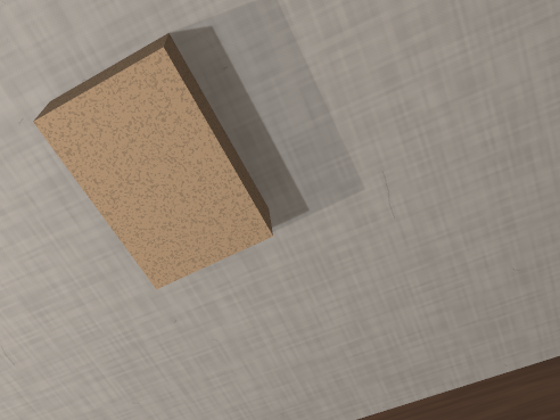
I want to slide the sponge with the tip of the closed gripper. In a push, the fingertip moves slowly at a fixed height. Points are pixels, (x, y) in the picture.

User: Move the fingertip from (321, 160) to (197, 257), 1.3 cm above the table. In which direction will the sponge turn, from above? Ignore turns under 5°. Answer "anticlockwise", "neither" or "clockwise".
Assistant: clockwise
